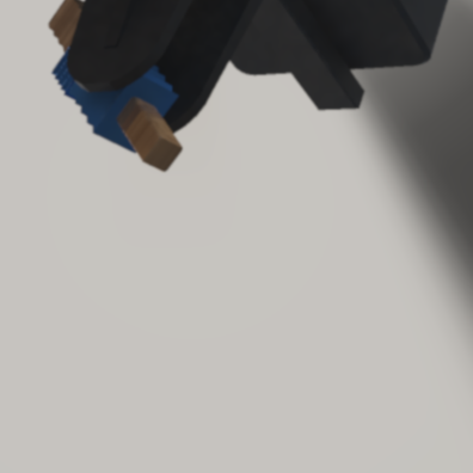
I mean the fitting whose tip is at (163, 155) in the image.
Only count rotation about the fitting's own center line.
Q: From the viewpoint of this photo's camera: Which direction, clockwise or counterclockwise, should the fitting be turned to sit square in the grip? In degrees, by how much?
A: 17° clockwise
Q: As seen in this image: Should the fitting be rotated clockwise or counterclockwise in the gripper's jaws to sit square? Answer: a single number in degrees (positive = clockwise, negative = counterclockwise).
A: 17
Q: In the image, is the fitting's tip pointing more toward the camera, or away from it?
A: toward
